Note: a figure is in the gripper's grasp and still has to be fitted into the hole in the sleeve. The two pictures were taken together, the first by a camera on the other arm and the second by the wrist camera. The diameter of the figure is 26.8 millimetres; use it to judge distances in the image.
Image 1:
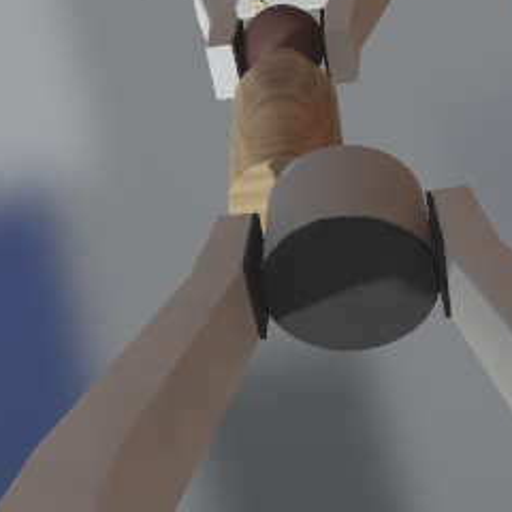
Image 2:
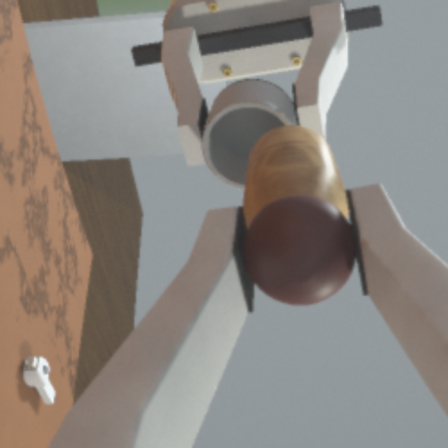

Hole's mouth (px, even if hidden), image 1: [346, 210]
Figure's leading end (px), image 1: [289, 205]
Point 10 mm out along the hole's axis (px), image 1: [344, 182]
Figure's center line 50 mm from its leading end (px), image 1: [284, 75]
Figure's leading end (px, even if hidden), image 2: [291, 167]
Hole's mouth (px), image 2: [250, 147]
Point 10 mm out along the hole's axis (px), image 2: [248, 160]
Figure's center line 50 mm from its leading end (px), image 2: [297, 225]
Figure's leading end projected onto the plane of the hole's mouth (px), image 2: [290, 153]
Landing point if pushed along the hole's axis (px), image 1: [288, 234]

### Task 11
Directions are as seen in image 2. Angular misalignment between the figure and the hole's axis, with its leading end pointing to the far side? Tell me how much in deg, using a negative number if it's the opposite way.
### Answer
9

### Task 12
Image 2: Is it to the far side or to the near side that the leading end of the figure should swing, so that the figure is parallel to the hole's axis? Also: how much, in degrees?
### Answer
Near side, 9 degrees

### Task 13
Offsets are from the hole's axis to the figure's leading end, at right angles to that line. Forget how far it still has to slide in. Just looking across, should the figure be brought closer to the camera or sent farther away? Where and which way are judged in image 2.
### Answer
closer

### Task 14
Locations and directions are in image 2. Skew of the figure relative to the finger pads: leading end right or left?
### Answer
Left

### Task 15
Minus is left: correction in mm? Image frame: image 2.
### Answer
-13.2 mm

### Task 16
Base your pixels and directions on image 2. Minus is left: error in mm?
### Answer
13.2 mm
